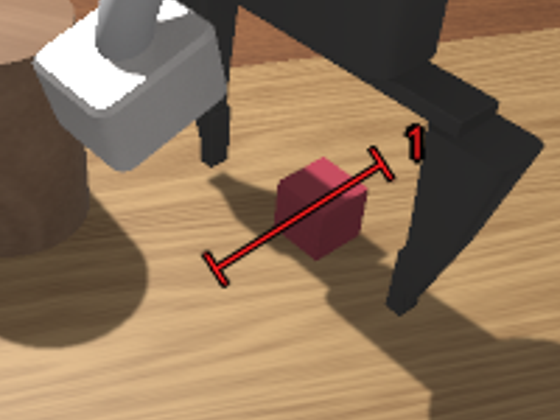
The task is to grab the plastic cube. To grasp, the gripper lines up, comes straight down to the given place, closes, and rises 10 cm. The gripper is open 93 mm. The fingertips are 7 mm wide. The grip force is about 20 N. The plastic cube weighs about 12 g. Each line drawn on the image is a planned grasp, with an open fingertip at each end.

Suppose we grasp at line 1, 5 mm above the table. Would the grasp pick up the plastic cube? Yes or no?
Yes
